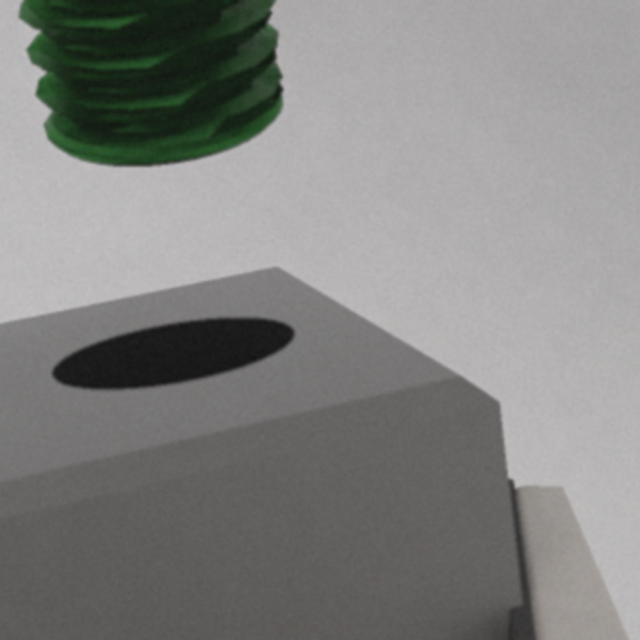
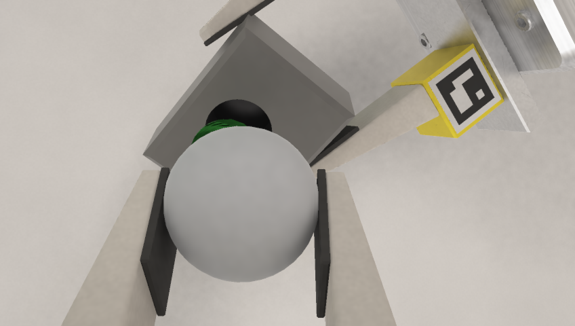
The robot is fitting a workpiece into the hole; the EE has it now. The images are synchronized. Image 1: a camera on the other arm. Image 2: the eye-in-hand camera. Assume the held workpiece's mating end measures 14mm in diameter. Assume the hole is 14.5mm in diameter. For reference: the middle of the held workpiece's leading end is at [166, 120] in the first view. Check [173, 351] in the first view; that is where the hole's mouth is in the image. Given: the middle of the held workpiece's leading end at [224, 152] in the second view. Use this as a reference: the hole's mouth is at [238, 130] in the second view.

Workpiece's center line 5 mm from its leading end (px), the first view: [152, 34]
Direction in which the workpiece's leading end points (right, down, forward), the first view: [0.10, 0.83, 0.55]
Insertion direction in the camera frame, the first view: [0.15, 0.94, 0.31]
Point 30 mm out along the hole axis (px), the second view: [223, 203]
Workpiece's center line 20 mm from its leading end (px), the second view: [235, 184]
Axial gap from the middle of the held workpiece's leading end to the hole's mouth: 1.3 cm
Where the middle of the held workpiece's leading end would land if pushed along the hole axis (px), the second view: [231, 125]
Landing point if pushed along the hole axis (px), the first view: [205, 344]
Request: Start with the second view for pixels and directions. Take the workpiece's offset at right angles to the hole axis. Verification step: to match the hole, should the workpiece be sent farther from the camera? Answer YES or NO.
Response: YES
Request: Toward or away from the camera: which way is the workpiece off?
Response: Toward the camera
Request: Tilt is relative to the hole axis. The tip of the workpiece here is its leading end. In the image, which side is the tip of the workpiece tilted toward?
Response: Left
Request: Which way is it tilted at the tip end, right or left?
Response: left
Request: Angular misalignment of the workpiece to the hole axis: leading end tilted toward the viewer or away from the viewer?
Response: Away
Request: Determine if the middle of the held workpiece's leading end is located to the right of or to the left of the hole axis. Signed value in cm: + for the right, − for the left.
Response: -0.2
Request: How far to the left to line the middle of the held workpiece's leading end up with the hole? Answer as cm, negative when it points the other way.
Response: -0.2
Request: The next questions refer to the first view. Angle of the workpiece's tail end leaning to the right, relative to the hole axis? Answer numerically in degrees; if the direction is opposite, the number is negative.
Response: 1
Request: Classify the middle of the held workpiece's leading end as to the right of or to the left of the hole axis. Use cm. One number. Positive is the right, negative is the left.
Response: 0.2
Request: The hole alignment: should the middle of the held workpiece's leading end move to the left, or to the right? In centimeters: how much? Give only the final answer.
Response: 0.2 cm left
